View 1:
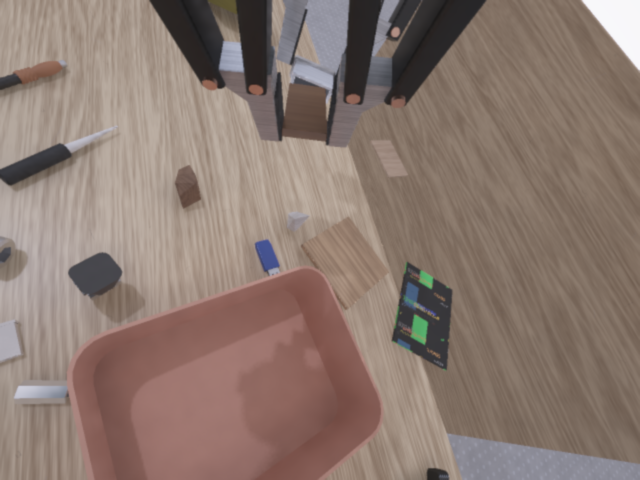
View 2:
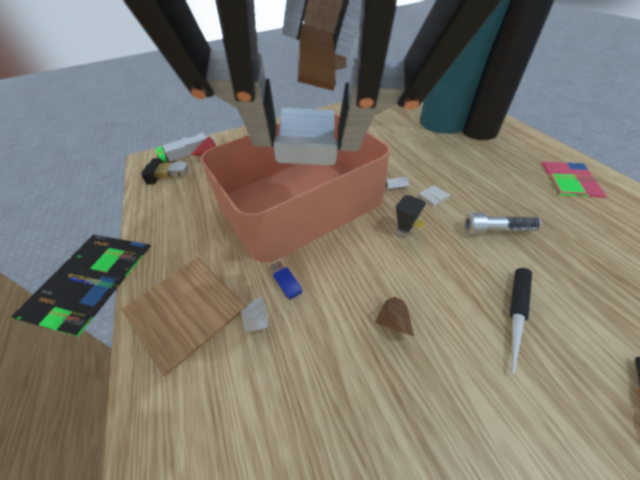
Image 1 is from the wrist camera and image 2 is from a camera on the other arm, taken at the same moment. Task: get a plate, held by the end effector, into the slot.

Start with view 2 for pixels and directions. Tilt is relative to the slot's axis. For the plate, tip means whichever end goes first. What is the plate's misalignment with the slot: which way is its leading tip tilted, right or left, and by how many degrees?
Right, 2 degrees

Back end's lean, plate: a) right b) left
b

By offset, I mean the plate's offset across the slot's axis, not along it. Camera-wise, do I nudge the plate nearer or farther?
farther

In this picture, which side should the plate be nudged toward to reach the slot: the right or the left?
It should be nudged toward the left.

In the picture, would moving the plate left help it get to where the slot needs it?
Yes
